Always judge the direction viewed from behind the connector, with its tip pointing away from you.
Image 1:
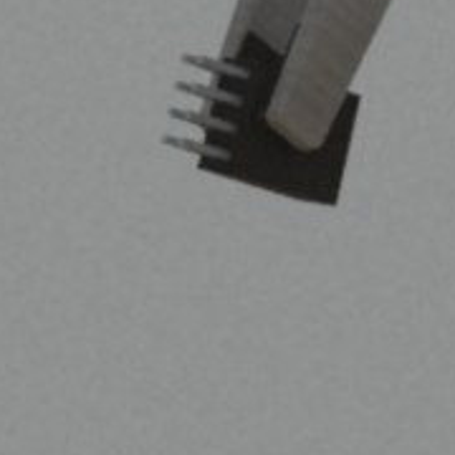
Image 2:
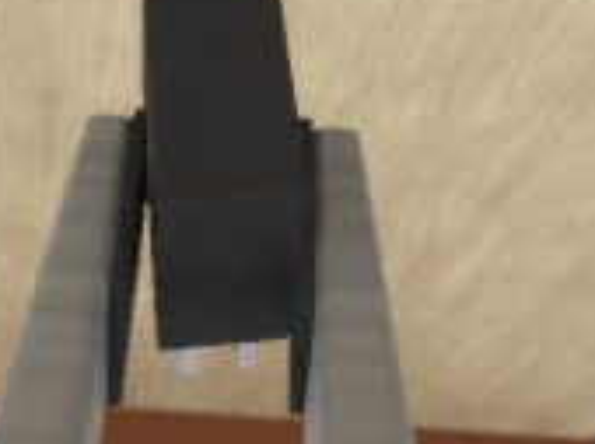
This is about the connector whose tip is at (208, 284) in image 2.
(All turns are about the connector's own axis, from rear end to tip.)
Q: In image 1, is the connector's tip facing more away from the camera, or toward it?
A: toward
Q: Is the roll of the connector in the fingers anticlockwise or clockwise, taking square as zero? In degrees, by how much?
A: anticlockwise, 9 degrees
